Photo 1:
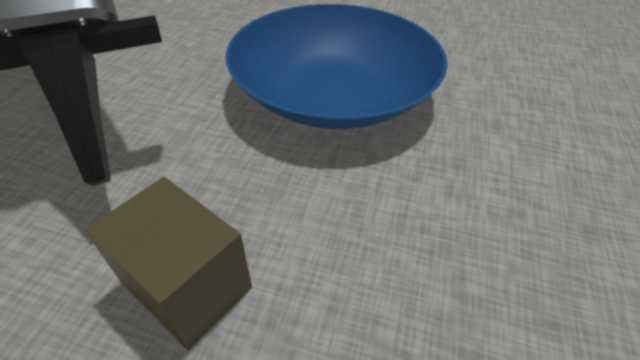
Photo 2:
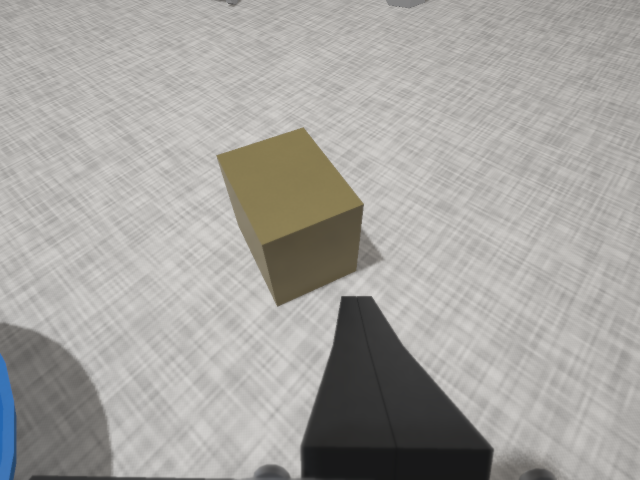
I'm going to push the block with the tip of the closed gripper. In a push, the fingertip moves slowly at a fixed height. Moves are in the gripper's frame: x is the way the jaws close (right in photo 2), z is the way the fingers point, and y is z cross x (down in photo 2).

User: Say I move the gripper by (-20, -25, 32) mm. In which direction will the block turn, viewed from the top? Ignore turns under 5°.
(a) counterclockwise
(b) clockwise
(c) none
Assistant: c

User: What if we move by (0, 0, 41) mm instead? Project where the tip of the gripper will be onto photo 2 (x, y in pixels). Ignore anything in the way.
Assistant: (349, 270)

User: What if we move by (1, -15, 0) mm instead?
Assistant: (358, 271)

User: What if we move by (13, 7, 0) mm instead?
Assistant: (390, 329)

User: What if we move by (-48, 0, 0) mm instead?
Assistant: (221, 310)
